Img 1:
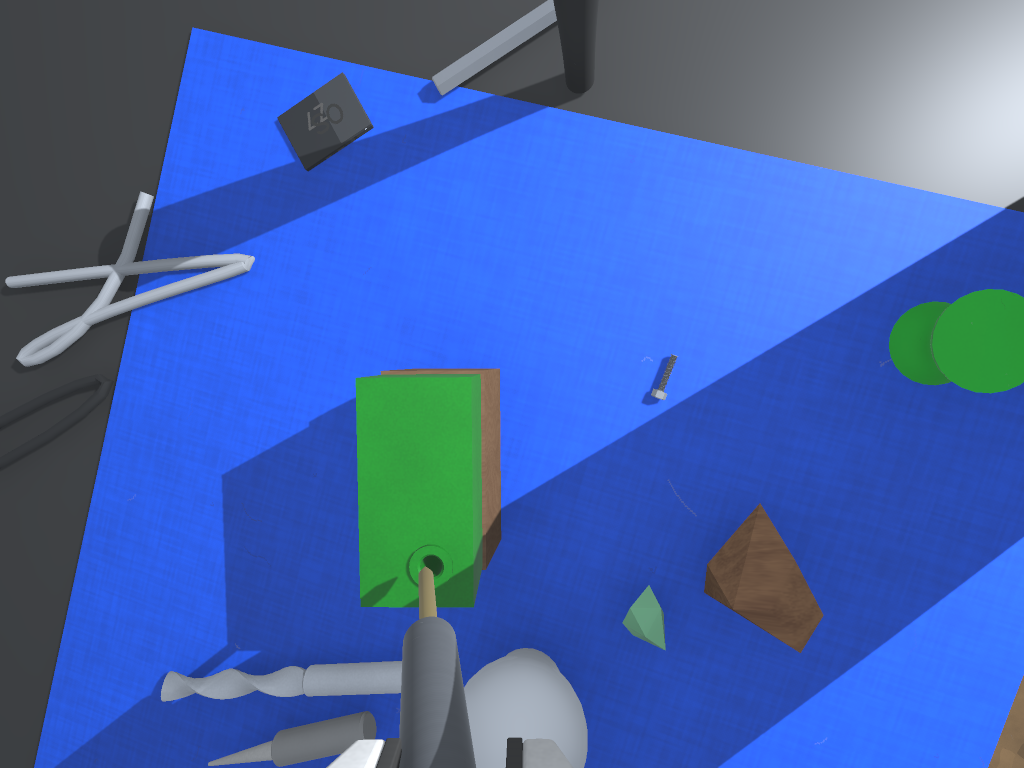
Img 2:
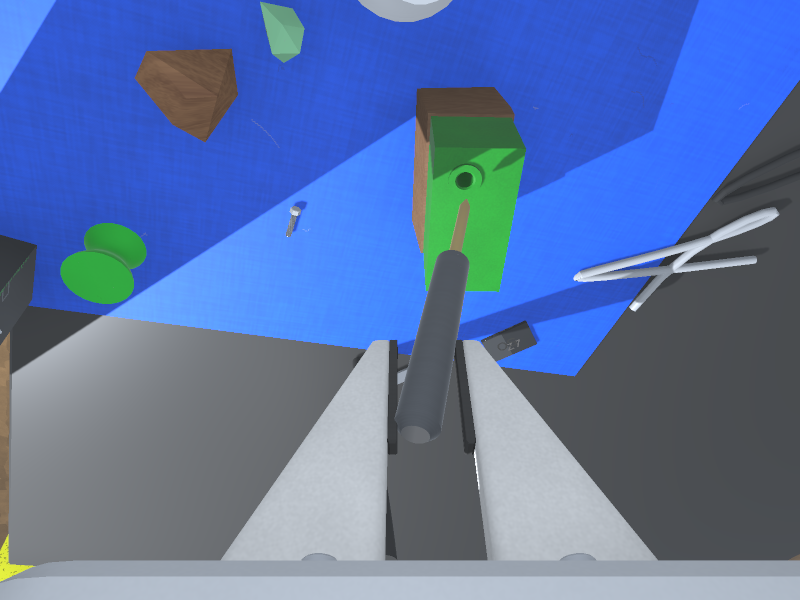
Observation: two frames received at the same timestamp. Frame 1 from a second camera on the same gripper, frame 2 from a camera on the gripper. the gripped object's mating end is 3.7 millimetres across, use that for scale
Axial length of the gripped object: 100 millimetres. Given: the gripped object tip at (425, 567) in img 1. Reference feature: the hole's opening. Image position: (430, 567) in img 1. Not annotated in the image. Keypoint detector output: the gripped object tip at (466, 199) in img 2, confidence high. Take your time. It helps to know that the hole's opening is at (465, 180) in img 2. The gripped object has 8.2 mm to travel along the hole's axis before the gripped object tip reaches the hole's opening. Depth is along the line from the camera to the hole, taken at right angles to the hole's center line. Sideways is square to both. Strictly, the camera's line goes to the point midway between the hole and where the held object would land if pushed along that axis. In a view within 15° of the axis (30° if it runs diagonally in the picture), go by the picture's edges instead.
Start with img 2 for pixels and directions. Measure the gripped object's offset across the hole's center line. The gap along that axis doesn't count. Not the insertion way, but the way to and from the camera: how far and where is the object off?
3 mm too far from the camera

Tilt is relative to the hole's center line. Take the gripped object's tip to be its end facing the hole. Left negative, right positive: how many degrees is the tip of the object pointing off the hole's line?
12°

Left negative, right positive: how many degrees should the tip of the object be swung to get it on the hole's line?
-12°

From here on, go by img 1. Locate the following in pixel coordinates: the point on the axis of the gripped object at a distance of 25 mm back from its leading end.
(427, 609)

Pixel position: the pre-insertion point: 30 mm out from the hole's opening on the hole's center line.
(406, 619)

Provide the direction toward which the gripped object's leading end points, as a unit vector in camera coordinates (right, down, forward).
[-0.18, -0.03, 0.98]

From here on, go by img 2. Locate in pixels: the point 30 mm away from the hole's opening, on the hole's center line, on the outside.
(474, 224)

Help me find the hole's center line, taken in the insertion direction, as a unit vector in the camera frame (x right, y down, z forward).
[0.00, -0.64, 0.76]

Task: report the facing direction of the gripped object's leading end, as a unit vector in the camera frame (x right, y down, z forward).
[0.21, -0.64, 0.74]

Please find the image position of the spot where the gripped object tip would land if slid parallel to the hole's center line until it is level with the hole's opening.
(464, 188)

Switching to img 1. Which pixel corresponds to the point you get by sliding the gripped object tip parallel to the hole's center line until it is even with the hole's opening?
(430, 556)
